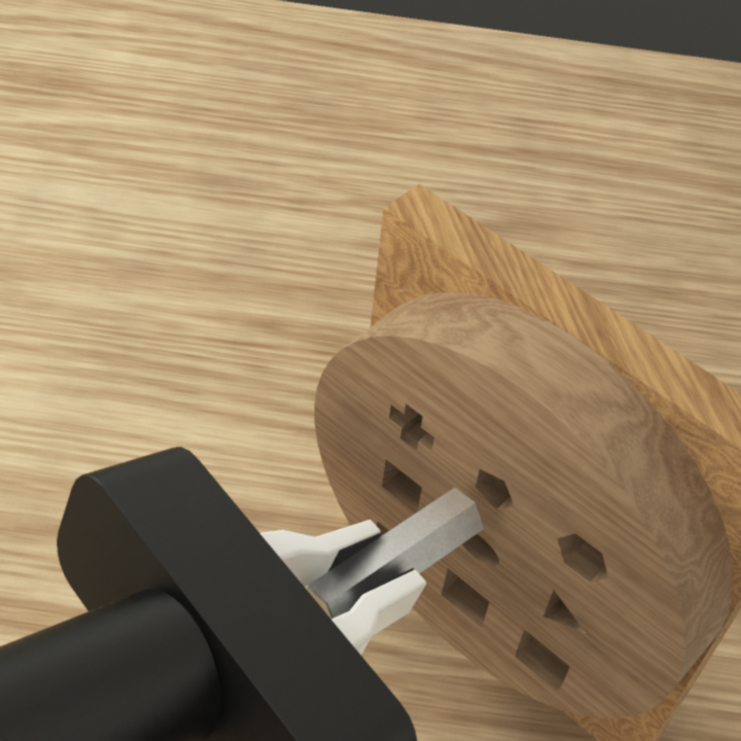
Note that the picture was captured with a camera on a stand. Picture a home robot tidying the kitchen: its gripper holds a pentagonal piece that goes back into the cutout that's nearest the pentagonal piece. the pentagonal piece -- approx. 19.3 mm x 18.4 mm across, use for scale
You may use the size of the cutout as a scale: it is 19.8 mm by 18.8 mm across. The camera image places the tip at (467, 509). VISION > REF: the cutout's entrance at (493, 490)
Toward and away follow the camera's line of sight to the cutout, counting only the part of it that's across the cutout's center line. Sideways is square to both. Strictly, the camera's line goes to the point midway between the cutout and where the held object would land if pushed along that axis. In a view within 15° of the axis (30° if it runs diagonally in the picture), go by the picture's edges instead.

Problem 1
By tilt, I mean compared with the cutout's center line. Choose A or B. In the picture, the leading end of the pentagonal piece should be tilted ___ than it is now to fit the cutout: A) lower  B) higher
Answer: B
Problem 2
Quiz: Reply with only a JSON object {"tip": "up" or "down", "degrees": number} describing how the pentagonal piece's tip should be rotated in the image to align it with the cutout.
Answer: {"tip": "up", "degrees": 8}
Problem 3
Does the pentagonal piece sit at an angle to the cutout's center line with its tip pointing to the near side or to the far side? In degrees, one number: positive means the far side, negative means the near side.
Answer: -4
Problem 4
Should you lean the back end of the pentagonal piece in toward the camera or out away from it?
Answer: toward
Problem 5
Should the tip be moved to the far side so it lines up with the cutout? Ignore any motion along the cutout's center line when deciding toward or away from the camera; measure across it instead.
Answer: no
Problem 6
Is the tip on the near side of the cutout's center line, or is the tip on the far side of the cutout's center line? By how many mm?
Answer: far side, 4.4 mm
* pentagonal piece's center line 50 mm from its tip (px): (367, 577)
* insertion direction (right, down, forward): [0.67, -0.53, 0.52]
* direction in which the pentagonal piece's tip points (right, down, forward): [0.78, -0.45, 0.43]
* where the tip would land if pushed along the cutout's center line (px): (486, 491)
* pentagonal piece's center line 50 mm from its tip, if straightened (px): (381, 589)
